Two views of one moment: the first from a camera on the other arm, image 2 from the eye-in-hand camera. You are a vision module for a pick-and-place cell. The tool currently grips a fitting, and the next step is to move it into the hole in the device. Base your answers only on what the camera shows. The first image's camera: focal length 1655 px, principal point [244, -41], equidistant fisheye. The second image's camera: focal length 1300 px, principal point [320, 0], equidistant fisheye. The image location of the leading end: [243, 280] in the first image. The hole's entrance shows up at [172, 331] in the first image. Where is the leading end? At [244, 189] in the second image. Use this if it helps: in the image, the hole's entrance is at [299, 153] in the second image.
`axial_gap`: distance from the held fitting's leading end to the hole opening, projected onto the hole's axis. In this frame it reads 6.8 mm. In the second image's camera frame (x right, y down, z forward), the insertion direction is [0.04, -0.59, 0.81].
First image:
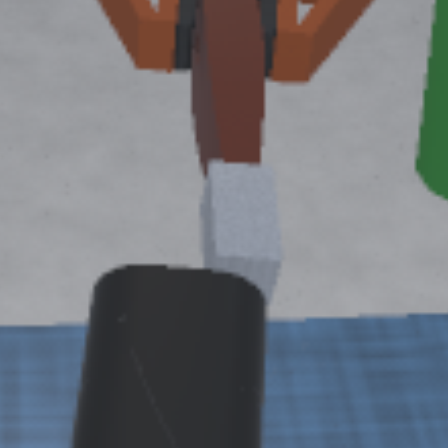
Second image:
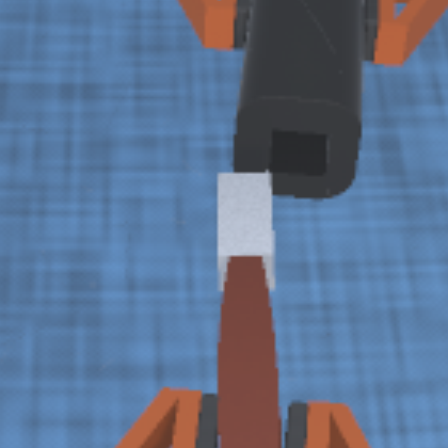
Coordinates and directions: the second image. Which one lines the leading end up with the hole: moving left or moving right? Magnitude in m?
Right, 0.006 m

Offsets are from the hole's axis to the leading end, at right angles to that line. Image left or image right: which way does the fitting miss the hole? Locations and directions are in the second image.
Image left

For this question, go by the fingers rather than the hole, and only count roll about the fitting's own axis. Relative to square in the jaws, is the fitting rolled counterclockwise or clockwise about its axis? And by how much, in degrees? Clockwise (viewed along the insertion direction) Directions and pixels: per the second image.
Counterclockwise, 5°

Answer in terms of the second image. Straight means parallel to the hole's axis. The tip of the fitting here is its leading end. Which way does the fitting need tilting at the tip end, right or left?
Right

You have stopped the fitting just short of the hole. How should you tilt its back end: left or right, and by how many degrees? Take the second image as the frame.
Left, 5°

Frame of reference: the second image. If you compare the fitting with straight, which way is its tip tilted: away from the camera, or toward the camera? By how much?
Toward the camera, 2 degrees

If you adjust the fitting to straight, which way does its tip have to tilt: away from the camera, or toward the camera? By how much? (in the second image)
Away from the camera, 2 degrees

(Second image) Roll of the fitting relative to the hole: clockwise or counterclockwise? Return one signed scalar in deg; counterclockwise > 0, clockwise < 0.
5

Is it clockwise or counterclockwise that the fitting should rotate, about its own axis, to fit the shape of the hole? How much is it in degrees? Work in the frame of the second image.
Clockwise, 5°

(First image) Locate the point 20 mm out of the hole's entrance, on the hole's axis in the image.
[187, 171]

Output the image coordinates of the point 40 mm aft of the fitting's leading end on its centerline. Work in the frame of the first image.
[222, 12]

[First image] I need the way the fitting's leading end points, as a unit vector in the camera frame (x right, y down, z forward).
[0.06, 0.57, -0.82]

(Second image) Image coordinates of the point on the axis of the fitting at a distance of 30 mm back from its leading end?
[249, 408]

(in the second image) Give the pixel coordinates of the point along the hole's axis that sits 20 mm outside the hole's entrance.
[290, 279]

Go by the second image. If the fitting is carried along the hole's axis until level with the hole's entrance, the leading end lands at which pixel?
[249, 149]

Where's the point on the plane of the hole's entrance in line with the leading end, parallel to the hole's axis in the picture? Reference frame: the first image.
[240, 338]

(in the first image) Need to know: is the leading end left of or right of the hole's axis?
Right

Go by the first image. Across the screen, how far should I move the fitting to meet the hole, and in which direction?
6 mm to the left
